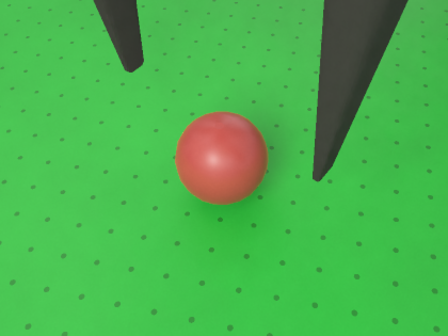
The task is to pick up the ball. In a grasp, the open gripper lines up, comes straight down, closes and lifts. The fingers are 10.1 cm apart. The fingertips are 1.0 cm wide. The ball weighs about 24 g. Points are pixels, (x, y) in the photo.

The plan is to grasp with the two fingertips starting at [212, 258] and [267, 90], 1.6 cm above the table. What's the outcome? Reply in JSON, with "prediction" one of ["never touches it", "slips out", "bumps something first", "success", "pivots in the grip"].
{"prediction": "success"}
